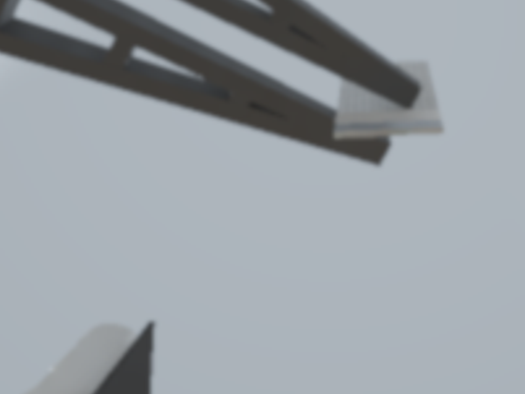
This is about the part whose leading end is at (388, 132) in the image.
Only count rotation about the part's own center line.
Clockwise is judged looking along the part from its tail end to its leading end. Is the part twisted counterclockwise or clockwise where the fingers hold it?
clockwise
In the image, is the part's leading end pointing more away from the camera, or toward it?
toward
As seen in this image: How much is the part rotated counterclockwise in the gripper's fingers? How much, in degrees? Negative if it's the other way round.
+30
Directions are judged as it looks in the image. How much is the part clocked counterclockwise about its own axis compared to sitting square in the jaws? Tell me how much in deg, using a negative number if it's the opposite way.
+30
